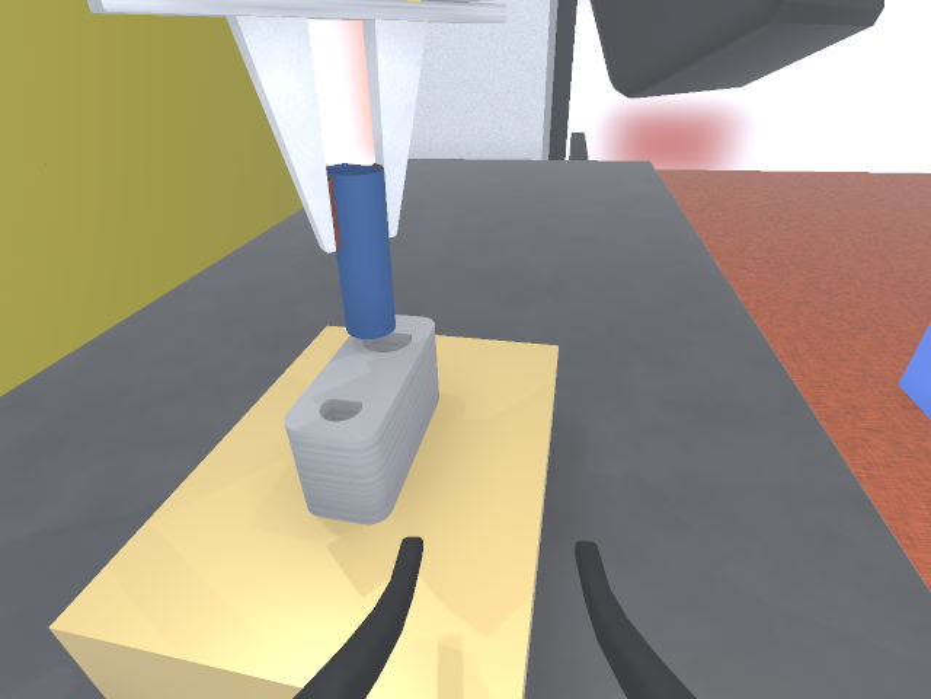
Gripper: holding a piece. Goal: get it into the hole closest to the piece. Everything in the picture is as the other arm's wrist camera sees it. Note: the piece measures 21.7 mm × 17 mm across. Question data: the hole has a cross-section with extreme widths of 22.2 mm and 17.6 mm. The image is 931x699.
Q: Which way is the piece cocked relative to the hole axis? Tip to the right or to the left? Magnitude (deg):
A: 1.7° left

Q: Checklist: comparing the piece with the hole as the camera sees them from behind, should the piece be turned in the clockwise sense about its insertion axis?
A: No
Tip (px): (371, 326)
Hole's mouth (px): (387, 339)
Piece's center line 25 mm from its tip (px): (365, 274)
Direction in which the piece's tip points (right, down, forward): [-0.01, 0.85, 0.53]
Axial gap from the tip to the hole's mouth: 7 mm
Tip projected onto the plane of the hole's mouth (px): (373, 339)
